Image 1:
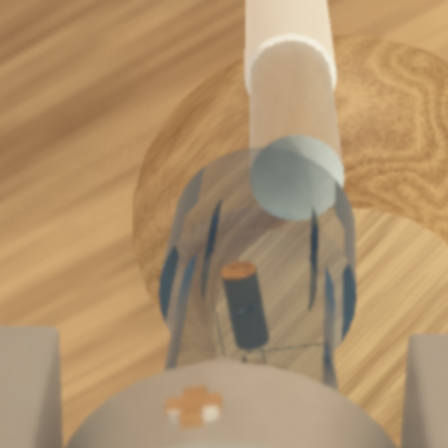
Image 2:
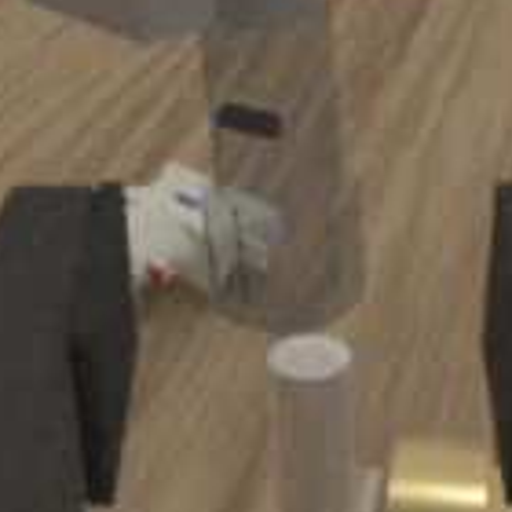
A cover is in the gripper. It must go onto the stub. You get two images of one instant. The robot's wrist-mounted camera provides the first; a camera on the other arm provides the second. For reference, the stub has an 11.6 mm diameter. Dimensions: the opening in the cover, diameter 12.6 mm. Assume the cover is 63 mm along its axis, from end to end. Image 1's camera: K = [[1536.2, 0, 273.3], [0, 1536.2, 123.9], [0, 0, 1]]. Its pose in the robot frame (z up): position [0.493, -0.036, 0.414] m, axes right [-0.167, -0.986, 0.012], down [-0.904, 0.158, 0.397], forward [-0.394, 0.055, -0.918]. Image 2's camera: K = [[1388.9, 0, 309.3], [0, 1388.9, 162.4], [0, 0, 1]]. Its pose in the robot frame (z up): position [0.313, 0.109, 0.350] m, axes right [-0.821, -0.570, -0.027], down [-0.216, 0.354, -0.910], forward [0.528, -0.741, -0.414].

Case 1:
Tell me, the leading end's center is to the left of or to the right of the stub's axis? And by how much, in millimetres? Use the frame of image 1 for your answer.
4 mm left
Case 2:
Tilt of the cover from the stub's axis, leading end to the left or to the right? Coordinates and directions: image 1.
right
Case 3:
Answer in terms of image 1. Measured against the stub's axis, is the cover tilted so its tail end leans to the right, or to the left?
left
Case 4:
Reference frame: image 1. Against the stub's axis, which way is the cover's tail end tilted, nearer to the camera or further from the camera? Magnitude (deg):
0°
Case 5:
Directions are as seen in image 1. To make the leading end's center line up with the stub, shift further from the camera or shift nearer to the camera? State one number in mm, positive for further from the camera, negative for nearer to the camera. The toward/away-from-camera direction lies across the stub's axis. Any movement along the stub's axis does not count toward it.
0
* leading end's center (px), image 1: [264, 229]
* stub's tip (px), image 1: [296, 178]
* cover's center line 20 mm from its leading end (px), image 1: [255, 316]
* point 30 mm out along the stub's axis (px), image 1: [304, 301]
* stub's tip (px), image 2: [309, 356]
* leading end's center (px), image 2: [289, 292]
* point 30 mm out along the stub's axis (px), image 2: [303, 165]
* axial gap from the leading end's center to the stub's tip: 13 mm
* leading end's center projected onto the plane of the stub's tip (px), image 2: [292, 369]
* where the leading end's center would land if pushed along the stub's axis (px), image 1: [263, 182]
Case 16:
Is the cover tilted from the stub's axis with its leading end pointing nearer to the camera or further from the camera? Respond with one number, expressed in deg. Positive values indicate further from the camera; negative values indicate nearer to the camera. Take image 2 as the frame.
2
